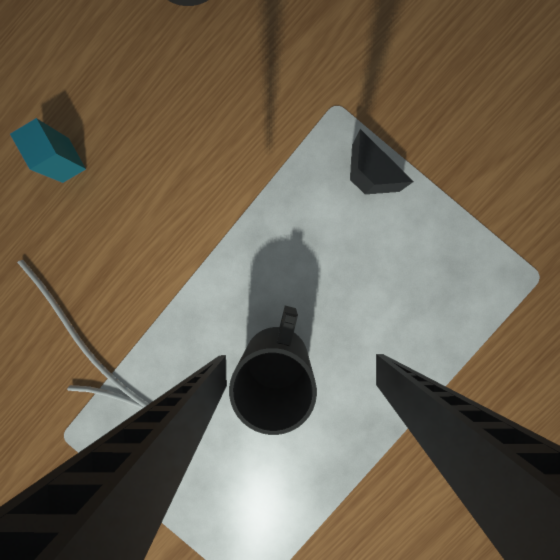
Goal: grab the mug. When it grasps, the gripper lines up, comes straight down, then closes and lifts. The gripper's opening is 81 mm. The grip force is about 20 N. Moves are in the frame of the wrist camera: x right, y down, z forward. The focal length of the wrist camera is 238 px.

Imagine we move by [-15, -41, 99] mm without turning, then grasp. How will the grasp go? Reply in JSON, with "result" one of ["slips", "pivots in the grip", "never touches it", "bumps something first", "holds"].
{"result": "never touches it"}

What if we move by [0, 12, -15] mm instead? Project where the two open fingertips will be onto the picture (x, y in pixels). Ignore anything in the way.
[219, 407] and [388, 406]

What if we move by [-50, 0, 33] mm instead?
[163, 352] and [281, 351]

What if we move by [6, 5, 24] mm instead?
[244, 363] and [370, 362]

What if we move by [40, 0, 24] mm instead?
[297, 356] and [424, 355]
